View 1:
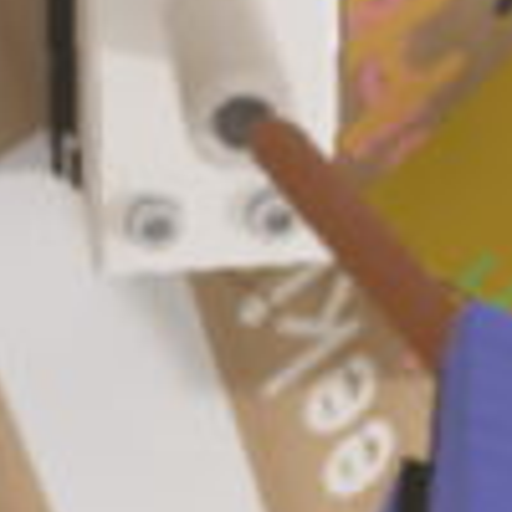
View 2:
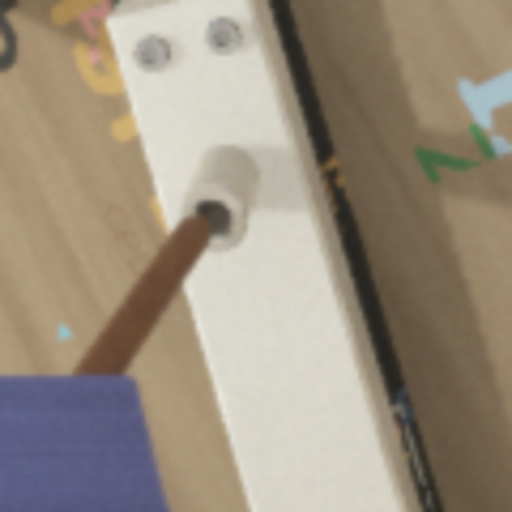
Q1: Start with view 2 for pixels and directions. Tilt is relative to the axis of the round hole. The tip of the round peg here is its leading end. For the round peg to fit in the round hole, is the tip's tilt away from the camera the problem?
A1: No
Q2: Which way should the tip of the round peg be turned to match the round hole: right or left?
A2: Left
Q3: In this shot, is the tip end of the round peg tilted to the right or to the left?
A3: It's tilted to the right.
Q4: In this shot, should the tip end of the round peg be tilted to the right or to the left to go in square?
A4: It should be tilted to the left.
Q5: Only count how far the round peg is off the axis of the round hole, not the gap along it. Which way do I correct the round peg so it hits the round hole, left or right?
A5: right
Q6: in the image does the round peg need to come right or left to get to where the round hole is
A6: right
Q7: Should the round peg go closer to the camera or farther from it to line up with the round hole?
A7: Closer
